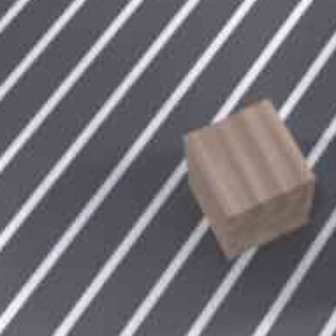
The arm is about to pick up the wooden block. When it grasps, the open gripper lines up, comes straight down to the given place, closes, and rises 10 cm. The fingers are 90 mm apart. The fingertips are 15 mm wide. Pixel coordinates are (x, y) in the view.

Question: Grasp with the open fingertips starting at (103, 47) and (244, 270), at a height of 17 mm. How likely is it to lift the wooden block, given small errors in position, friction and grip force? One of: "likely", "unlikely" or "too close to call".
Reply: unlikely
